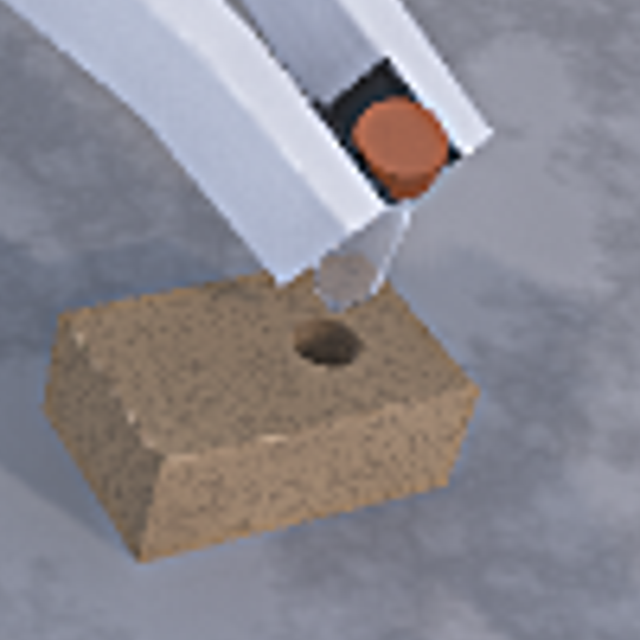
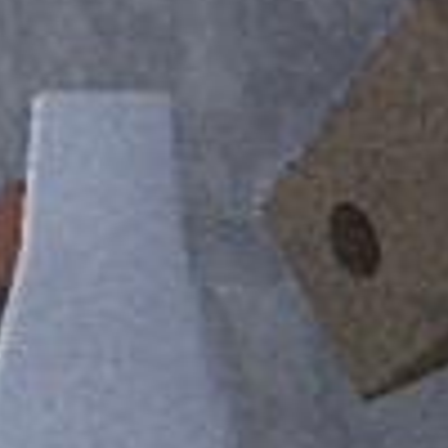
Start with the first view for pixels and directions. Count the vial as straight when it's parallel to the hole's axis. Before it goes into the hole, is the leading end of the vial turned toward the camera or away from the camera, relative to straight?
away
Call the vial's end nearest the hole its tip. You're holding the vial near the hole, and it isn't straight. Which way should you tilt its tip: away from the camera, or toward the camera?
toward
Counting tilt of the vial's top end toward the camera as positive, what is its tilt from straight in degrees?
19°
